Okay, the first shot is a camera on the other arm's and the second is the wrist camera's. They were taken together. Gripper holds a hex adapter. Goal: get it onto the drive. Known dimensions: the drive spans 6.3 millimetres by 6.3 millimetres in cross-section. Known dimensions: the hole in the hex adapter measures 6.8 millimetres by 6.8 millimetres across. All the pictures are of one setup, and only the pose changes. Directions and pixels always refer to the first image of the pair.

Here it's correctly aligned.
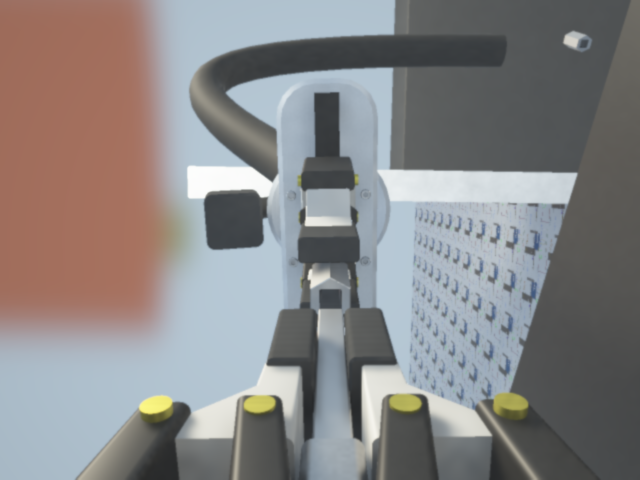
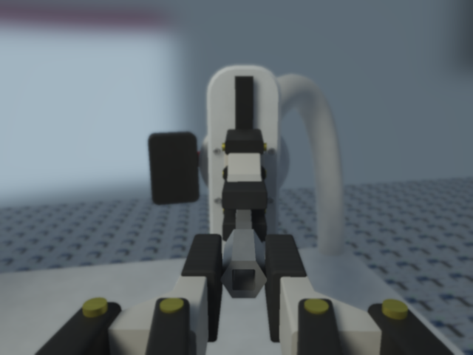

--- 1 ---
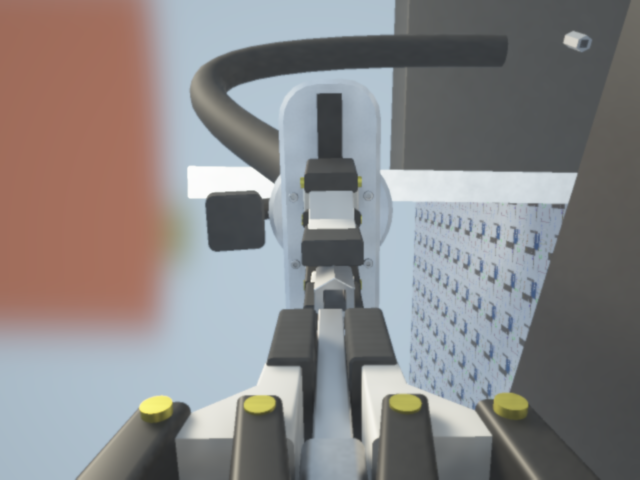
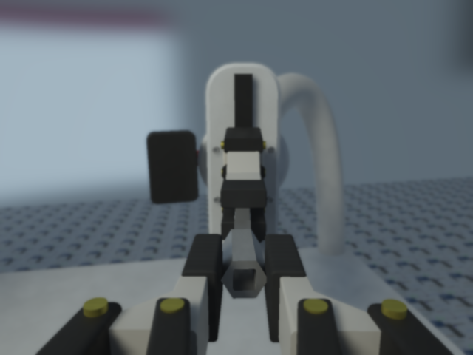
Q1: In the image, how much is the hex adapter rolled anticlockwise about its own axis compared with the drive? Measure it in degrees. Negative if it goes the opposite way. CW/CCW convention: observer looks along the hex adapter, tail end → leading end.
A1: 0
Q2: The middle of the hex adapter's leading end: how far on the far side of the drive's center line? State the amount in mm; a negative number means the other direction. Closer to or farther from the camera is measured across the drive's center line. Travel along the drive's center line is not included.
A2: -0.4
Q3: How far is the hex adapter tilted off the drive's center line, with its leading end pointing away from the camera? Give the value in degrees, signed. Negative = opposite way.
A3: -3
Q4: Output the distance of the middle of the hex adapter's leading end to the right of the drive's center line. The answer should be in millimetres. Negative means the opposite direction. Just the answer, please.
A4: +1.2
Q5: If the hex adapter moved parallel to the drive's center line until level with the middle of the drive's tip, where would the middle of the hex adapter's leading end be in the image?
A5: (335, 318)
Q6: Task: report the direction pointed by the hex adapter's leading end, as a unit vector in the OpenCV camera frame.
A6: [-0.02, 0.19, -0.98]

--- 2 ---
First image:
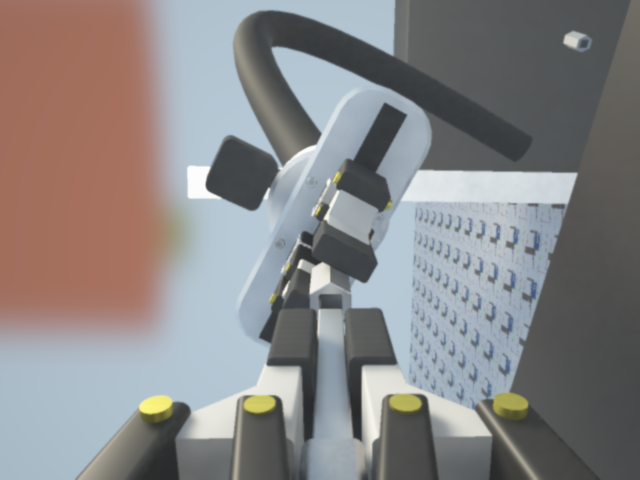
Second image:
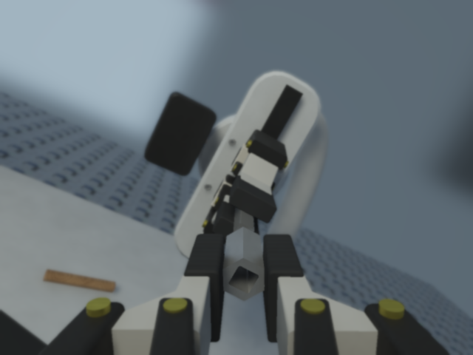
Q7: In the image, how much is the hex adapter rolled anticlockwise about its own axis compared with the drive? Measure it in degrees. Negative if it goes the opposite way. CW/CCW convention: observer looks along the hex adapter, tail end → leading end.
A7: 0
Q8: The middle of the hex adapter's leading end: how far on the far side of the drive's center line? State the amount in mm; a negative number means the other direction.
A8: 0.0
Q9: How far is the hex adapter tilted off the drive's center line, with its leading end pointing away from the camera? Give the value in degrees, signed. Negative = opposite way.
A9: 0
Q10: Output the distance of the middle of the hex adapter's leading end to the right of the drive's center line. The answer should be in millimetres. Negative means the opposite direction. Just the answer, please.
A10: 0.0
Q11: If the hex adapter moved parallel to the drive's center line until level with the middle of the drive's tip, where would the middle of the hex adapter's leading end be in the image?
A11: (330, 320)
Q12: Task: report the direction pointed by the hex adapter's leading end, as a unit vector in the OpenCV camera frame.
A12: [-0.02, 0.23, -0.97]

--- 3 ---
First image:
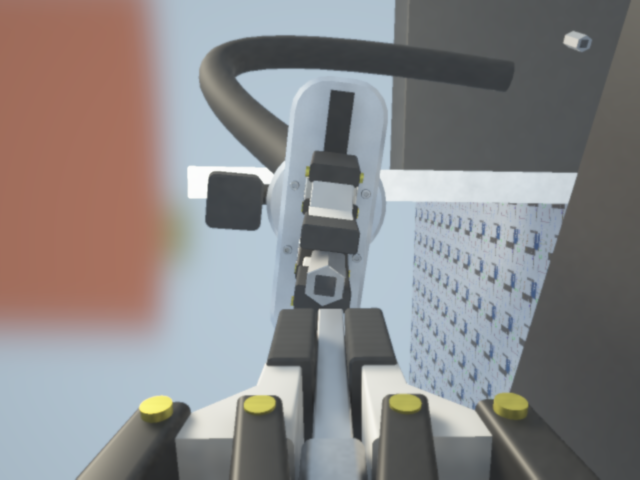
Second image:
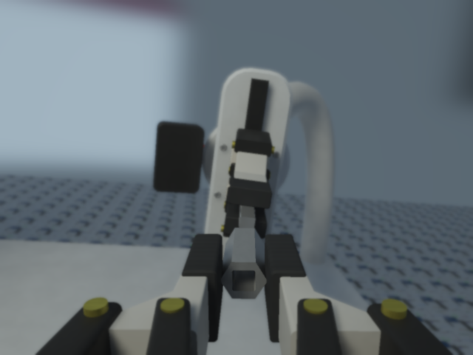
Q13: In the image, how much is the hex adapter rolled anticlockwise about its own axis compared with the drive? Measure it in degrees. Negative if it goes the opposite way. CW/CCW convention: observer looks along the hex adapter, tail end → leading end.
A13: +8
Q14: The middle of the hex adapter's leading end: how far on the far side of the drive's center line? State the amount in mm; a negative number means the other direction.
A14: -1.3
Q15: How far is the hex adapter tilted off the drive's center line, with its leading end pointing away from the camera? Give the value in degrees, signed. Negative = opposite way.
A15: +1
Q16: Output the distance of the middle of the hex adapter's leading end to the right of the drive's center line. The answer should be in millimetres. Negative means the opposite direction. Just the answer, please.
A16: -1.7
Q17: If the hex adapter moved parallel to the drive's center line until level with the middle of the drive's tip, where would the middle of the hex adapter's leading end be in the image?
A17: (324, 315)
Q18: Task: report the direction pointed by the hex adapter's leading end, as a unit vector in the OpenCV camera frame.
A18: [-0.05, 0.24, -0.97]
